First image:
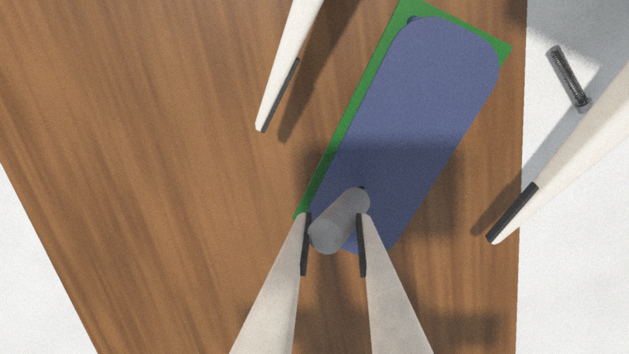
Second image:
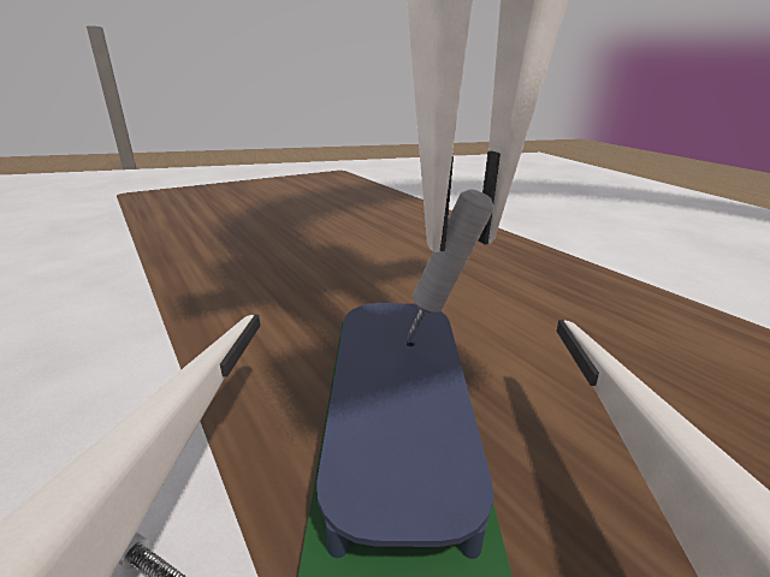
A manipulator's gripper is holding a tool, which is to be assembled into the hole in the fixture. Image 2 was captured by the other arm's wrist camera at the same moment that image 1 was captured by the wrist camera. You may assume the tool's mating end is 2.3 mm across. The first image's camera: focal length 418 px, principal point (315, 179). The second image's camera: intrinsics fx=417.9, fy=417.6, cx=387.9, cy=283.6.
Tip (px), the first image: (366, 189)
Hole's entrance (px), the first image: (361, 189)
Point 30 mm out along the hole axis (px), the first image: (365, 227)
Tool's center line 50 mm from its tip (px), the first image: (330, 230)
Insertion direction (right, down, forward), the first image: [0.05, -0.41, 0.91]
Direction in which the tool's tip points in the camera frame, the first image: [0.32, -0.22, 0.92]
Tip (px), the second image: (407, 342)
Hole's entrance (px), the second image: (410, 343)
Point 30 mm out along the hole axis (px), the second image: (415, 266)
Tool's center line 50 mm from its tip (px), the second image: (469, 216)
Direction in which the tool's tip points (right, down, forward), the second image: [-0.35, 0.82, 0.46]
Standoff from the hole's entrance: 1.3 mm
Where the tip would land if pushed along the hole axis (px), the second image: (406, 345)
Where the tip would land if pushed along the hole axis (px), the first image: (365, 188)
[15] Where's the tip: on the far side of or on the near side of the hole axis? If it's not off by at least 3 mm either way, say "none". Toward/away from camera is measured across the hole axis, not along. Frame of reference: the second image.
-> none
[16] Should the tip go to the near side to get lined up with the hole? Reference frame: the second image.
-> No
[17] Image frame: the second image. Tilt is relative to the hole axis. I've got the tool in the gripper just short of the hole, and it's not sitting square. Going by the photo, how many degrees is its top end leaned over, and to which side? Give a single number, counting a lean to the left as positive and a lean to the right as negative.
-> -19°
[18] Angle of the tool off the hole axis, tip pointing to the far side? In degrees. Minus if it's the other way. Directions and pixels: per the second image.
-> 1
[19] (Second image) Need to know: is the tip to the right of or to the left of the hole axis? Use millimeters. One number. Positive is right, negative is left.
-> -1.3
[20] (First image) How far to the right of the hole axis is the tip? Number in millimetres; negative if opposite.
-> 2.0
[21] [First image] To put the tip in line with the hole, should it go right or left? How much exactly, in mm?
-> Left, 2.0 mm
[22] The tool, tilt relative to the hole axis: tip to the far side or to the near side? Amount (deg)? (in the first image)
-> Far side, 13°
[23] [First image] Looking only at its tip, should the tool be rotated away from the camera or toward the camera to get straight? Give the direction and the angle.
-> Toward the camera, 13°
